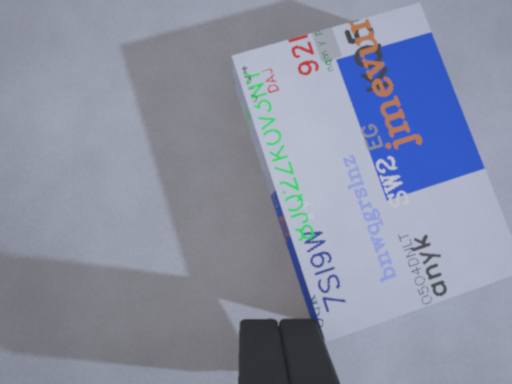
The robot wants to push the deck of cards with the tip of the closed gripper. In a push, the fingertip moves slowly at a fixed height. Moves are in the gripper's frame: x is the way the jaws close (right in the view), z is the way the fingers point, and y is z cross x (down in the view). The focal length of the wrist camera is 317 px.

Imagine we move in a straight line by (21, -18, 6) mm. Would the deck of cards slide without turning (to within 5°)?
No
